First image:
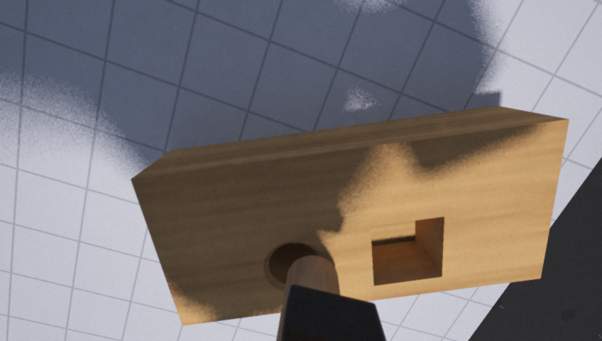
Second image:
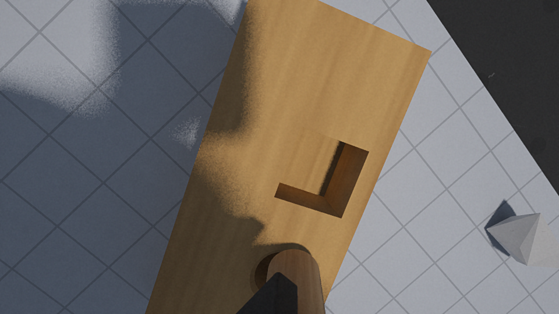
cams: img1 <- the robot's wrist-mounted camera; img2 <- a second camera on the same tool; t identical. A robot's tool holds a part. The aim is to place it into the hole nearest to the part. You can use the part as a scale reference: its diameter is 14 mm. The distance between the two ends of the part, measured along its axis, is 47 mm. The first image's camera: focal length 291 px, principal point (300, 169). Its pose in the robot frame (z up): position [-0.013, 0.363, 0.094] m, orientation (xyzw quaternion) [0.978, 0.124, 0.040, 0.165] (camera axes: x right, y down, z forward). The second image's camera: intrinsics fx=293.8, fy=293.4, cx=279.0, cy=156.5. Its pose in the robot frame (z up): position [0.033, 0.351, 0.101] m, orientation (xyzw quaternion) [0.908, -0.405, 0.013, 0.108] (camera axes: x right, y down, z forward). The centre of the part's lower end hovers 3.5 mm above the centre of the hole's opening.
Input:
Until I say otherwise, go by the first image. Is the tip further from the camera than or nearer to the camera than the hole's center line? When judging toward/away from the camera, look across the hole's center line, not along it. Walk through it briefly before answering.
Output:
The first image: tip at (312, 279), hole at (294, 267)
The second image: tip at (293, 272), hole at (280, 278)
Let g be the gap along the axis, d the offset away from the first image's camera, and s the offset to the right in the first image
s ≈ 4.7 mm
In the first image it looks 3.1 mm out along the axis: 0.62 g + 0.79 d - 0.03 s = 3.1
In the second image it looks 3.8 mm across the axis (right is positive): 0.83 d + 0.56 s = 3.8
Solving: g = 3.4 mm, d = 1.4 mm
Answer: Further

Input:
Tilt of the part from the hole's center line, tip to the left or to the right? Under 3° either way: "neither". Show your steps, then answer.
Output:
Tip at (312, 279)
10 mm back along its center line: (312, 302)
If it were straight, that would be at (315, 307)
The difference has a component of 3.3 px to the left
At about 4.17 px/mm, that's 3.3 / 4.17 = 0.8 mm
Its rear end leans asin(0.8 / 10) = 5° that way, so its tip points to the right
Answer: Right

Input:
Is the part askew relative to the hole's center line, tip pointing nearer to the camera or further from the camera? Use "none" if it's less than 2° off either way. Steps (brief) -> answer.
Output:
If it were straight, the part would be seen about 40° from end-on
It's seen about 32° from end-on
Its rear end leans 40 - 32 = 8° nearer to the camera, so its tip points further from the camera
Answer: Further
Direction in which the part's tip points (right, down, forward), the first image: [0.05, -0.20, 0.98]
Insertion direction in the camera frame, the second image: [-0.11, -0.19, 0.98]
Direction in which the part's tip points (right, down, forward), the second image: [0.05, -0.20, 0.98]
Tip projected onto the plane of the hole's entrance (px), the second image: (291, 265)
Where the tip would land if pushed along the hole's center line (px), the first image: (311, 270)

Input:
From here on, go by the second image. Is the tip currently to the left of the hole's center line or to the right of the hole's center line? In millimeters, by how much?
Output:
3.9 mm right
